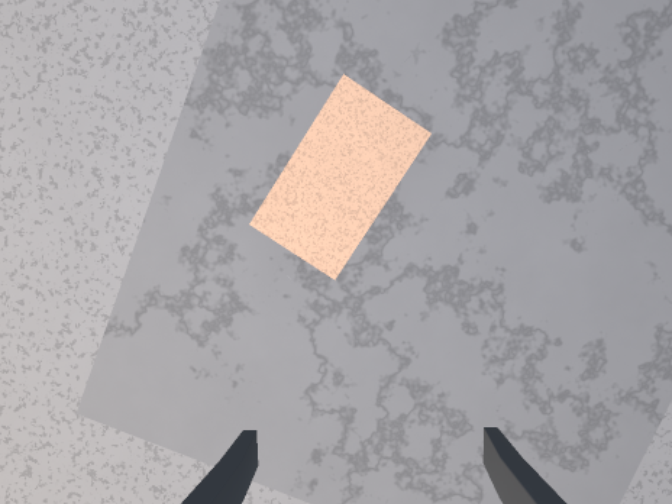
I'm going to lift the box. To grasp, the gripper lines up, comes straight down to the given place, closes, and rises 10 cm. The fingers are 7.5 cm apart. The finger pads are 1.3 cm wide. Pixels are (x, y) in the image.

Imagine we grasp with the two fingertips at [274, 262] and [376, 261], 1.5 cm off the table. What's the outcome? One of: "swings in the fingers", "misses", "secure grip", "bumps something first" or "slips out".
slips out
